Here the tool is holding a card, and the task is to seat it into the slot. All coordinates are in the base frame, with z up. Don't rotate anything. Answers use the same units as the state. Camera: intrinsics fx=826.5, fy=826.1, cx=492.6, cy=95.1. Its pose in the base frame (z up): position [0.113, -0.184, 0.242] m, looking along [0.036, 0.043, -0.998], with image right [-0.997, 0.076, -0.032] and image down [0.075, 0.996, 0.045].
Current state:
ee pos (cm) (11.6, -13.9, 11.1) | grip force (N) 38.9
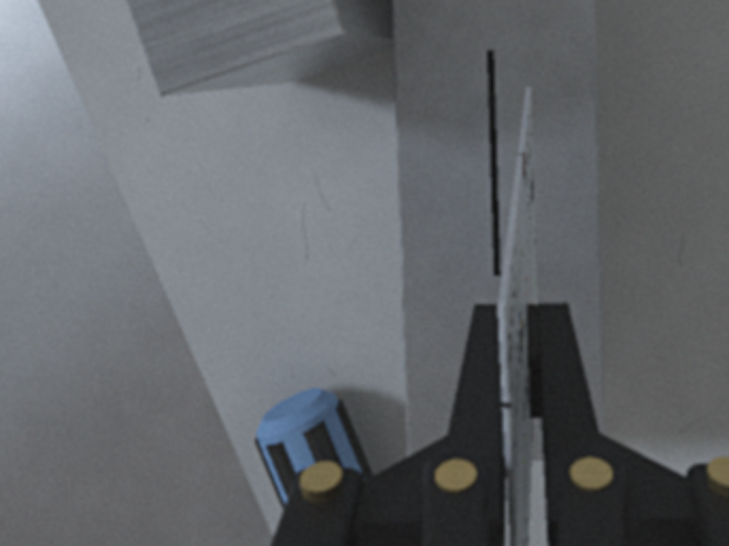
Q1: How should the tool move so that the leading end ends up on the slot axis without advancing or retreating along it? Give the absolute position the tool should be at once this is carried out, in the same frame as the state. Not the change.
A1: (12.5, -14.6, 11.1)
